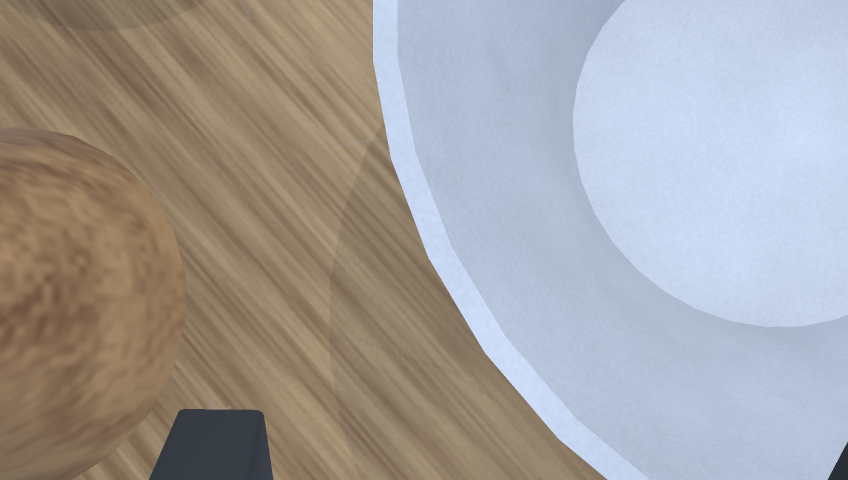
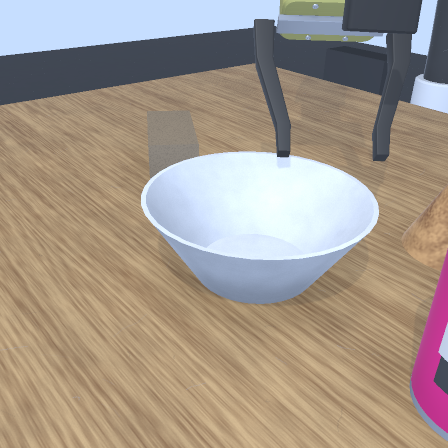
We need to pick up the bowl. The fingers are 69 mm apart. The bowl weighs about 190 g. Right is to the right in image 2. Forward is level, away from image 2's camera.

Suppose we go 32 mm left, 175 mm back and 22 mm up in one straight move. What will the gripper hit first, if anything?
Nothing
